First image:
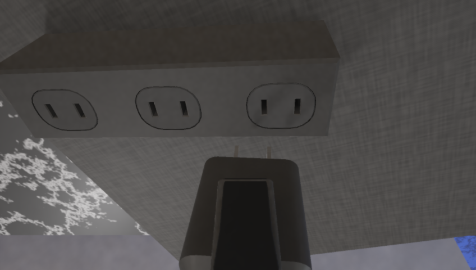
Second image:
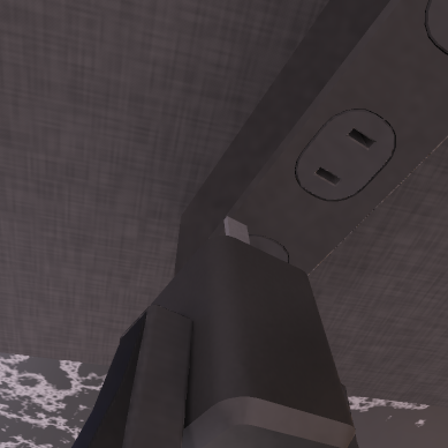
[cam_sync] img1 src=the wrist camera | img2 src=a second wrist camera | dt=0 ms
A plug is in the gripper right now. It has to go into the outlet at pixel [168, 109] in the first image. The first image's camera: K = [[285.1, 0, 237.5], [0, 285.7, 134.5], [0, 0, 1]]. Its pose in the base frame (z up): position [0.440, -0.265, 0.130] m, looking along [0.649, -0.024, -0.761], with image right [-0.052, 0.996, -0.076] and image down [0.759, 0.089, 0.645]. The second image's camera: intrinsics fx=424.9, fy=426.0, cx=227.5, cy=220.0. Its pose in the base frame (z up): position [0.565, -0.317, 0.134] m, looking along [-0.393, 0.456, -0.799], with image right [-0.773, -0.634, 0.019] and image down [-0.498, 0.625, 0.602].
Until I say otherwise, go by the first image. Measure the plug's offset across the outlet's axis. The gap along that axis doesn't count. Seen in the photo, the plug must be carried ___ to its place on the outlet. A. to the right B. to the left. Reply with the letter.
B

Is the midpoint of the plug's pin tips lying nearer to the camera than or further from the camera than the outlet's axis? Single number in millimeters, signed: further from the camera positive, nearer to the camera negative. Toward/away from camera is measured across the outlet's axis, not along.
5

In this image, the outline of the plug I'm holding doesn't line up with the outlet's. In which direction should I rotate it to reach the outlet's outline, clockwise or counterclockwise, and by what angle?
Counterclockwise, 3°.

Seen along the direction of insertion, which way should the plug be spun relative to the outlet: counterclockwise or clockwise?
It should be spun counterclockwise.

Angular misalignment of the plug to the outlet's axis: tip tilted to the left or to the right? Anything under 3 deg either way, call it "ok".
ok

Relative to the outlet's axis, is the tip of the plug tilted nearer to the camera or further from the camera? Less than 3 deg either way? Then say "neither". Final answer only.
further

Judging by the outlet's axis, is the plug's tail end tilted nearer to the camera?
yes

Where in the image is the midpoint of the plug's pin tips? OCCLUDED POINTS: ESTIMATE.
(252,151)

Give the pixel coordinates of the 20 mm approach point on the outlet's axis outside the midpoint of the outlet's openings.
(153,142)

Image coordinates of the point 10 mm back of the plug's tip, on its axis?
(251,168)

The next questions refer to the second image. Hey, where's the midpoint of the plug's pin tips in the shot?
(221,237)

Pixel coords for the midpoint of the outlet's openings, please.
(344,158)

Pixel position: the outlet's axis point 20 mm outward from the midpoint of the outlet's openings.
(366,203)

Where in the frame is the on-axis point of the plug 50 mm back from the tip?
(241,424)

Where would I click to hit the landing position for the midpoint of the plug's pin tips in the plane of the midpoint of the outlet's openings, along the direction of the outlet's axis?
(221,221)

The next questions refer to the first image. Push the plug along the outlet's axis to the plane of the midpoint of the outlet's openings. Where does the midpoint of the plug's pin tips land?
(253,139)

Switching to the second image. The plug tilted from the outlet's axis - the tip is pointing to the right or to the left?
left

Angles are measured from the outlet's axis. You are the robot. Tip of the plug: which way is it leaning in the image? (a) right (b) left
b
